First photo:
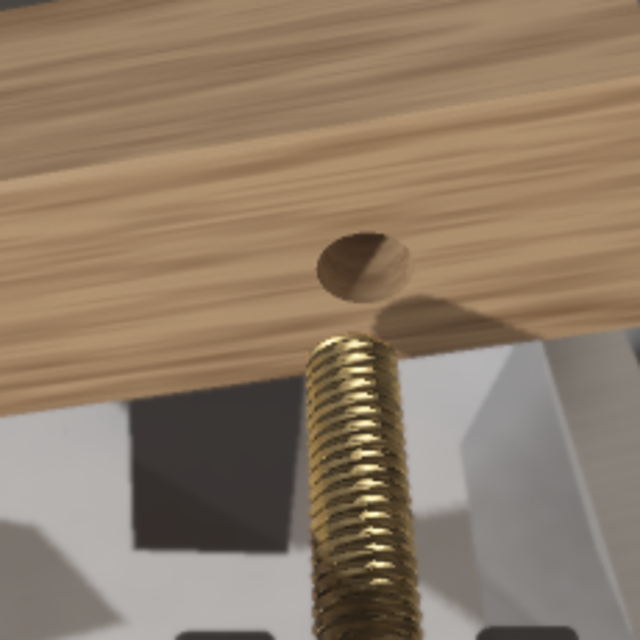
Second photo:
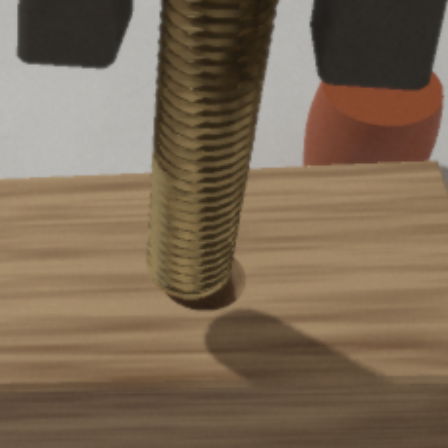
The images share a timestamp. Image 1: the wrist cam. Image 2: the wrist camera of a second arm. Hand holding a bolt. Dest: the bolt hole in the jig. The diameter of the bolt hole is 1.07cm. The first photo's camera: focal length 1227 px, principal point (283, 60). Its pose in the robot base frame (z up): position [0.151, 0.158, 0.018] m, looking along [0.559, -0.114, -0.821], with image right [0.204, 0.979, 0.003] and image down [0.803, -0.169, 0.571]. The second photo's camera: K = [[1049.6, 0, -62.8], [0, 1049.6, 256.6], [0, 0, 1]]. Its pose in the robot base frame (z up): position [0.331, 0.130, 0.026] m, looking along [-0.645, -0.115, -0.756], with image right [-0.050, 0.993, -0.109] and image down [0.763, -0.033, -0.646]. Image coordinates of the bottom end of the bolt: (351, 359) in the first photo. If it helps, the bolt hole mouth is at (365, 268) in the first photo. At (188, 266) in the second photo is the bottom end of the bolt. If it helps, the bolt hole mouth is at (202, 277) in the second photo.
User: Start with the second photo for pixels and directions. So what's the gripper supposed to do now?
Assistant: Swing the bolt's rear end 5° farther from the camera, pivoting on its leading end. Shift the bolt 2 mm right and 5 mm farther from the camera. Then slide it straight in.
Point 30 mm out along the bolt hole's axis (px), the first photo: (384, 507)
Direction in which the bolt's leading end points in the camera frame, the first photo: [-0.01, -0.64, 0.77]
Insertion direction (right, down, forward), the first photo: [0.00, -0.57, 0.82]
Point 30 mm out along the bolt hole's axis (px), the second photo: (225, 96)
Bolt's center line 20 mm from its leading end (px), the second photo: (201, 153)
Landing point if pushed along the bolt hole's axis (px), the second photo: (183, 308)
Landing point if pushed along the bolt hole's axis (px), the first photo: (348, 303)
